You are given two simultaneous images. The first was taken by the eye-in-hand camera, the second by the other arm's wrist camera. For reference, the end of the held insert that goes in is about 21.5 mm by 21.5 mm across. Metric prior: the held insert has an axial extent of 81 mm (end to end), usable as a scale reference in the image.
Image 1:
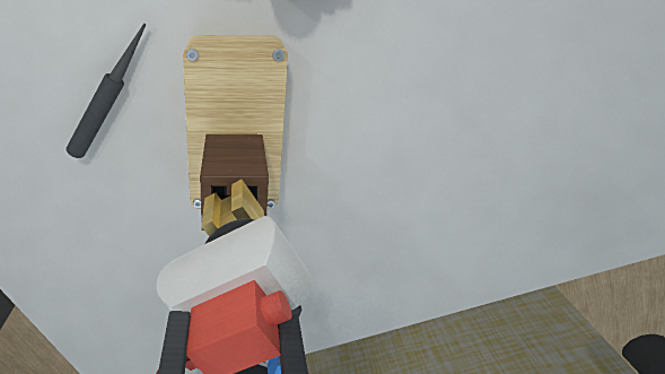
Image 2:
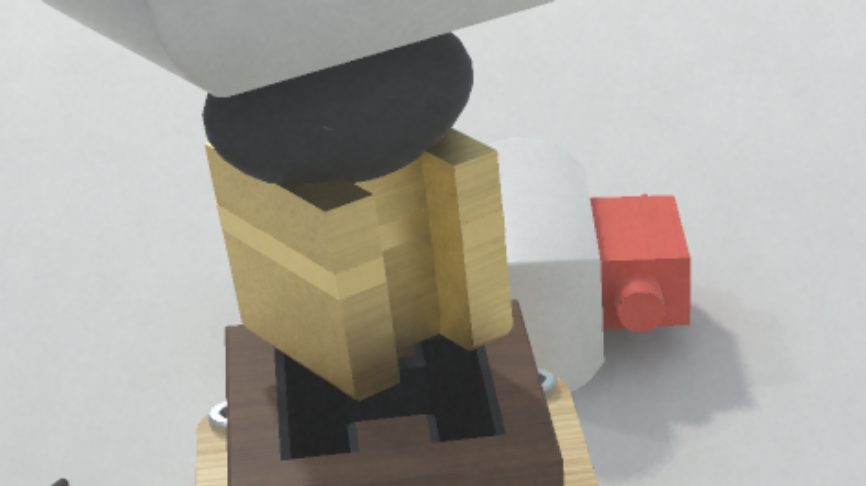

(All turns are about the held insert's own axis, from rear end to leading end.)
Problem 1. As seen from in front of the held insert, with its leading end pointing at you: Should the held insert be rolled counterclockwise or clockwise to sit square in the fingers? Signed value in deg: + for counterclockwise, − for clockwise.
32

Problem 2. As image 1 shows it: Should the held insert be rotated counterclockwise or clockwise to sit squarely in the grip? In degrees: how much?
Clockwise, 32°

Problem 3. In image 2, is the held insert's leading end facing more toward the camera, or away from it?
Away

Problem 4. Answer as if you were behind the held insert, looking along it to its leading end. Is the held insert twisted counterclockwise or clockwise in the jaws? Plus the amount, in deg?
Counterclockwise, 32°
